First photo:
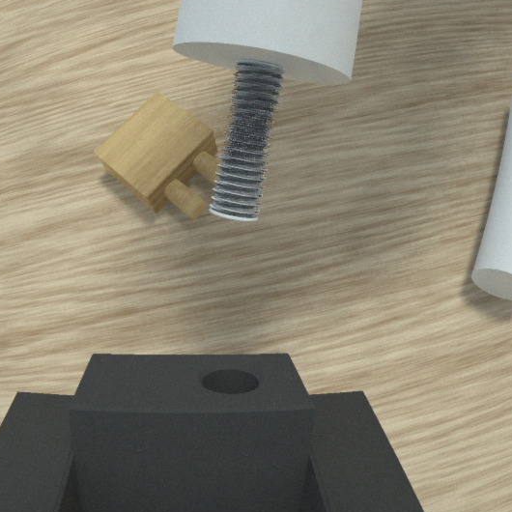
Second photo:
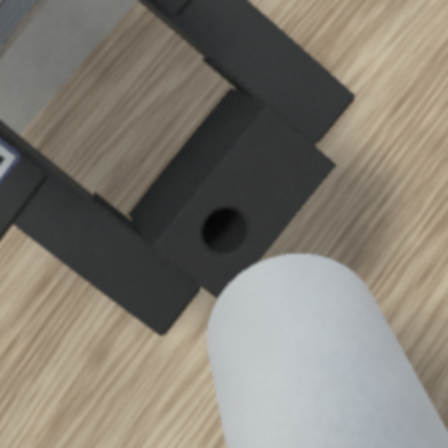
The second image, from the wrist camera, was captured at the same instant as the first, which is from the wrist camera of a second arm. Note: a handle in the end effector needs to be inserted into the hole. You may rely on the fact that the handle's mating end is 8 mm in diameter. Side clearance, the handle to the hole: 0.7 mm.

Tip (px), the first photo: [233, 215]
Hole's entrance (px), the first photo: [230, 378]
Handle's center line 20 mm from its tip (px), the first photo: [257, 88]
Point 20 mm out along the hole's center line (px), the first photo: [234, 260]
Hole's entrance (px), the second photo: [225, 231]
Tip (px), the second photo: [274, 277]
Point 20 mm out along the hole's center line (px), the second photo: [252, 259]
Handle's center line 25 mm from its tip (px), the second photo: [295, 339]
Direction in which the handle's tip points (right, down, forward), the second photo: [-0.29, -0.36, 0.89]
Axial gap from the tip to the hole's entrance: 26.4 mm
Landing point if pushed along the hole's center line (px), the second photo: [235, 239]
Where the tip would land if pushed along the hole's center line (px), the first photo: [229, 370]

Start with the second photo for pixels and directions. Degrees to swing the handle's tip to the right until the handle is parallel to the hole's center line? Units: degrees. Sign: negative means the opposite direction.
-10

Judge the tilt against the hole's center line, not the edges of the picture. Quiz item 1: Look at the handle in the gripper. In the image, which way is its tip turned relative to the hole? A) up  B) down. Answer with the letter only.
A

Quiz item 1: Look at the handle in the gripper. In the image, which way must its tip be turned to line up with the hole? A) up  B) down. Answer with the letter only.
B

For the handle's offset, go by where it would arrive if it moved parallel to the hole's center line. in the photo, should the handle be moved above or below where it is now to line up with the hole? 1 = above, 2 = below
1

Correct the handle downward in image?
No
